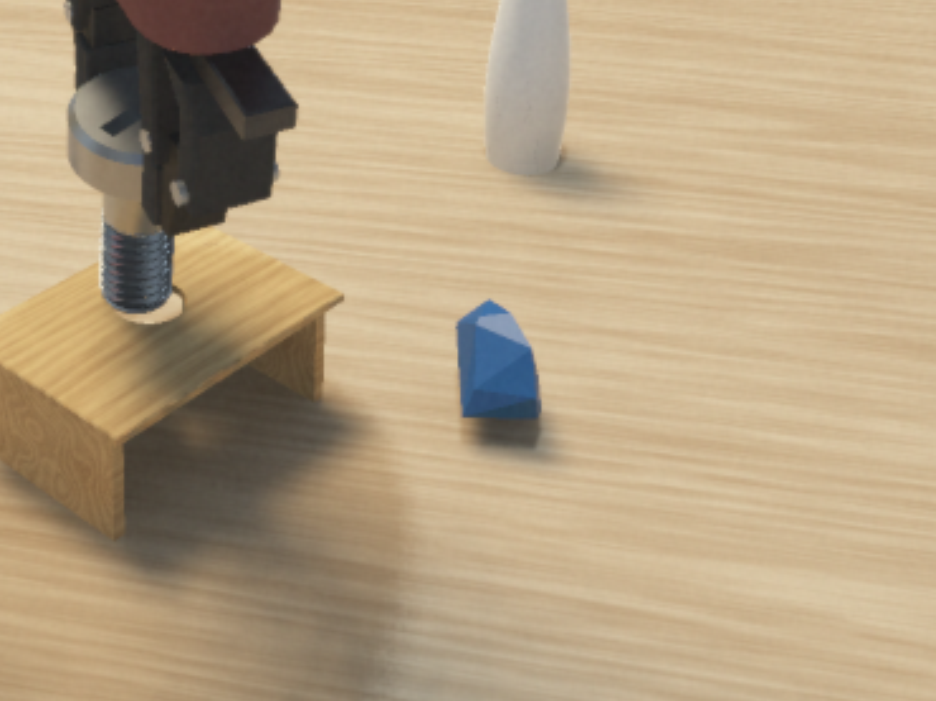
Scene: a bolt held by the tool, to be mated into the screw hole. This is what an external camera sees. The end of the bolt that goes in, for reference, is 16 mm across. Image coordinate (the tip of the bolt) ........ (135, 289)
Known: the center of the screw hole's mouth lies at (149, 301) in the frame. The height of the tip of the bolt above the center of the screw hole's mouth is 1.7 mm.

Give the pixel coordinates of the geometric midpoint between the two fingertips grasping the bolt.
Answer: (146, 146)
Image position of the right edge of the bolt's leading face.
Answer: (168, 289)
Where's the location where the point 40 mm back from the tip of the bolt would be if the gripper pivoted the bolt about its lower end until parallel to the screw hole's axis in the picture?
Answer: (132, 125)
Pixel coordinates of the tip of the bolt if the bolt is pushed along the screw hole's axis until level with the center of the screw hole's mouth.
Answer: (135, 296)
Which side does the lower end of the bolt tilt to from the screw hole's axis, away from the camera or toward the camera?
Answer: away
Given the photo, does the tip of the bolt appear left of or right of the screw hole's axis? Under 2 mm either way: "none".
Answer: left
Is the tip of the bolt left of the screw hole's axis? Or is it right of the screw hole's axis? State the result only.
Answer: left
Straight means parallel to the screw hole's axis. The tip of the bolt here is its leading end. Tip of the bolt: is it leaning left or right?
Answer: Left.
